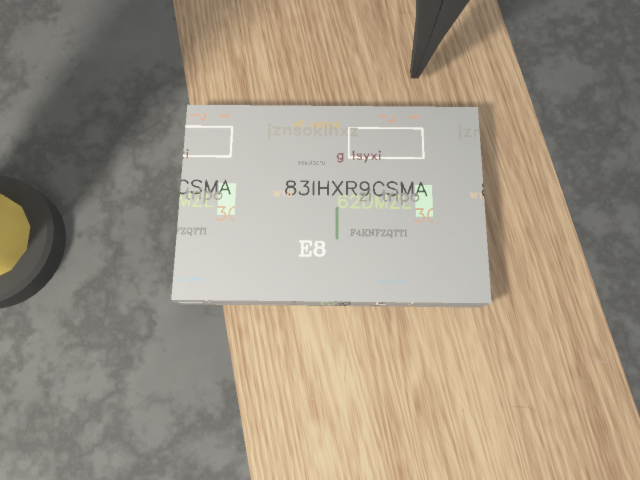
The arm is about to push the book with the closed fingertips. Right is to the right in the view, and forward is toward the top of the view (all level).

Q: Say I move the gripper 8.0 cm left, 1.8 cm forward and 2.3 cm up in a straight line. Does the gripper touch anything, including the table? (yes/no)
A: no
